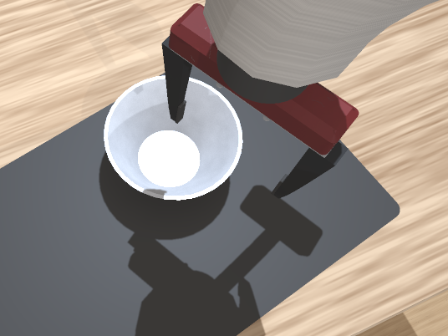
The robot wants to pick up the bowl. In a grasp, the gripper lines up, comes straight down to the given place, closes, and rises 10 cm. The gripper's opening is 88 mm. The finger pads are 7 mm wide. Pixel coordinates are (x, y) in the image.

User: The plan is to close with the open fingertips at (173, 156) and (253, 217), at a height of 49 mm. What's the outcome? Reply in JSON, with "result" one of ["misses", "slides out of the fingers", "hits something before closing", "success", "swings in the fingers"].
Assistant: {"result": "swings in the fingers"}
